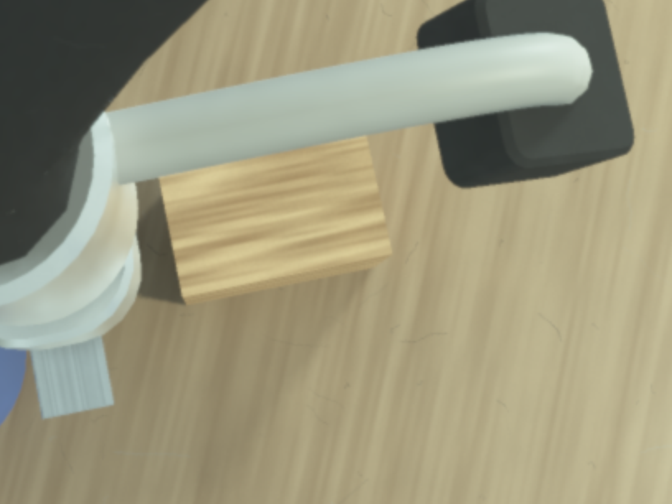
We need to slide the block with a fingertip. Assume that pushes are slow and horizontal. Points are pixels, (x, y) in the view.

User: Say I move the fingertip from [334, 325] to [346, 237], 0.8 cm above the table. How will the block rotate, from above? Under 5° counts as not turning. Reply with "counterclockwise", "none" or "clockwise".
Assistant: counterclockwise
